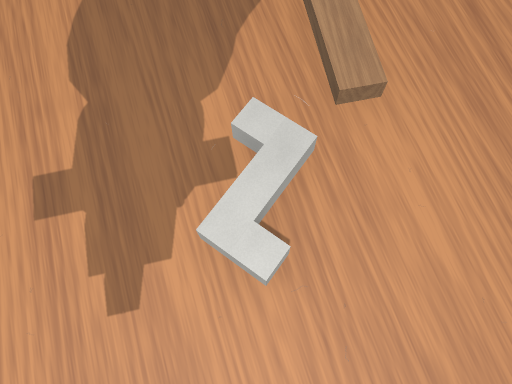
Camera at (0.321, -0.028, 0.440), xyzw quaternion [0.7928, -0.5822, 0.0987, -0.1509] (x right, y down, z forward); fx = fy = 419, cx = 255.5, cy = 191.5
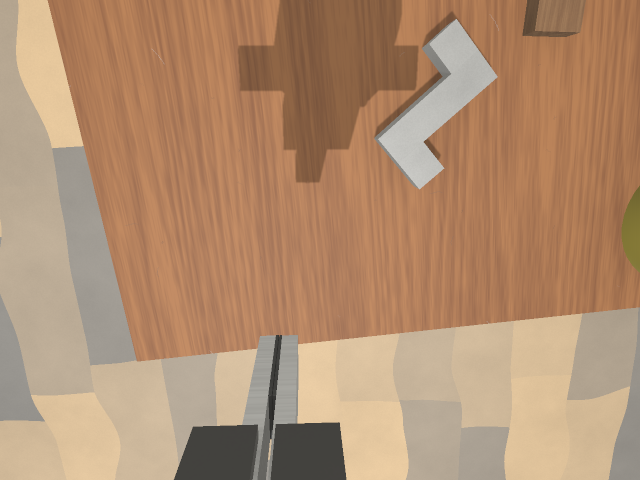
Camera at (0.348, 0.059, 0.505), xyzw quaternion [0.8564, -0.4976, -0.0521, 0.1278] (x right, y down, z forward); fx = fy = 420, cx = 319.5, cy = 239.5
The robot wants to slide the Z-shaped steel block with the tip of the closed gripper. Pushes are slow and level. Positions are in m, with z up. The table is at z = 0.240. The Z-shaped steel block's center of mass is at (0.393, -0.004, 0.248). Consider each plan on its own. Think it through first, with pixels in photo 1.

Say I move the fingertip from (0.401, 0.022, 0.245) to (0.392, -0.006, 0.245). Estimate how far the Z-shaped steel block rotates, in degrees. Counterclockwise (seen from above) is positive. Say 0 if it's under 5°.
Center of mass: (259, 187)
Path: (216, 159) to (263, 191)
The line of the push goes through the center of mass.
That leaves almost no lever to turn it.
Answer: 0

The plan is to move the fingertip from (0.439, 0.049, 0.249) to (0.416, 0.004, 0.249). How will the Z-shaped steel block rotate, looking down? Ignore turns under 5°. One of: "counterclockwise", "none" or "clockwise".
Center of mass: (259, 187)
Path: (193, 83) to (259, 141)
Looking along the push, its line passes 0.018 m left of the center of mass.
Pushing on the left turns it clockwise.
Answer: clockwise
